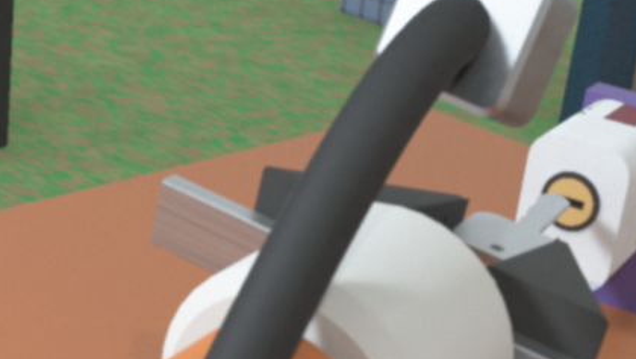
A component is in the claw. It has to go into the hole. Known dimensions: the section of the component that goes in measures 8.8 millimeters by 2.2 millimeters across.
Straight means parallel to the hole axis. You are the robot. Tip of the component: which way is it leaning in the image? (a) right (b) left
b
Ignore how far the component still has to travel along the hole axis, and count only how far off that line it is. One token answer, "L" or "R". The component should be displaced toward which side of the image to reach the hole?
L
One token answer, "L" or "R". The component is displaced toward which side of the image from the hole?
R
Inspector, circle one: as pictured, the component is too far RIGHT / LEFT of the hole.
Right
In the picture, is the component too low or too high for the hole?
It's too high in the picture.
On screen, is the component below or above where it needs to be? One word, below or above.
above
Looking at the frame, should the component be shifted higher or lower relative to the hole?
Lower
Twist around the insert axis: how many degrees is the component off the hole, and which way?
7°, clockwise
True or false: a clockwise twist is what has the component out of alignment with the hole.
True
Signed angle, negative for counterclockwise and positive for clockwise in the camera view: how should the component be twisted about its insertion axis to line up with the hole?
-7°
